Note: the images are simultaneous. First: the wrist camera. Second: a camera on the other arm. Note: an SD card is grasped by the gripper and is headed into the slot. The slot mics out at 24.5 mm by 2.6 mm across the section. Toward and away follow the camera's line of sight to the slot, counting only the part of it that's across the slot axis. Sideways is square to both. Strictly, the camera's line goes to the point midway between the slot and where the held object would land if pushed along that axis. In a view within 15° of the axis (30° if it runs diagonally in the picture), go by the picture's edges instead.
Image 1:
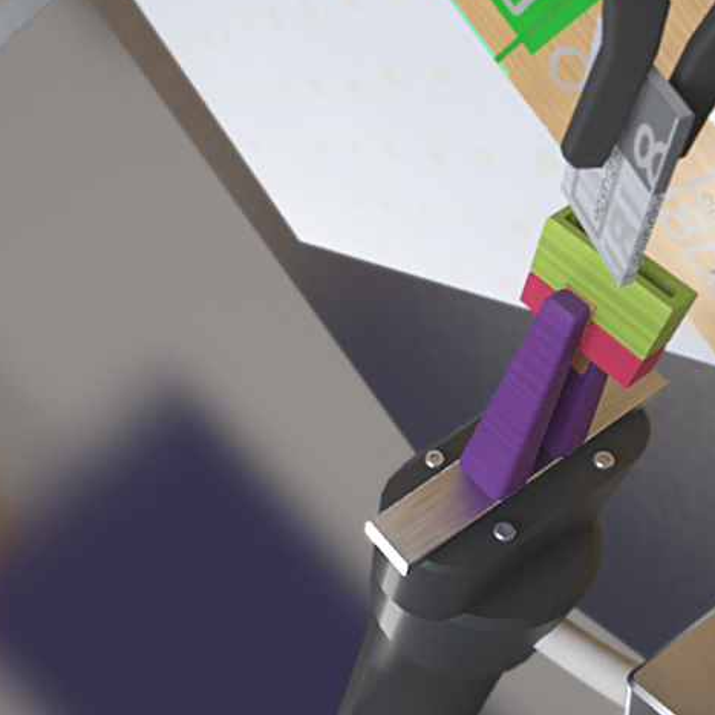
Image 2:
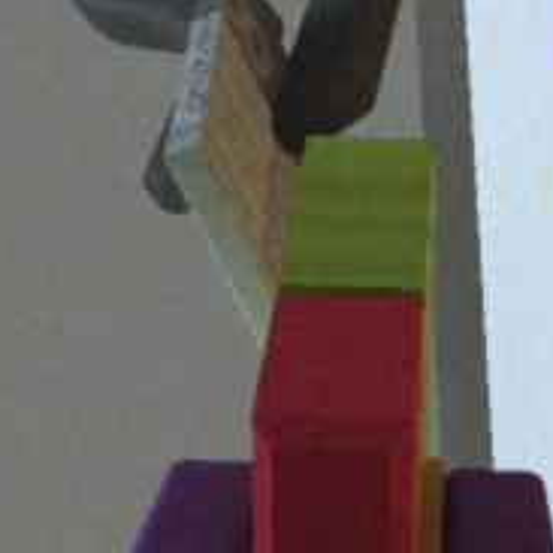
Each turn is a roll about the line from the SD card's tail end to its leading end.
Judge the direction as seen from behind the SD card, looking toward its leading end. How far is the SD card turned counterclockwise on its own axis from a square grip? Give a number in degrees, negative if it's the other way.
11

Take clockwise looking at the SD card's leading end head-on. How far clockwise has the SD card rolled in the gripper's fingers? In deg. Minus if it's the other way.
11
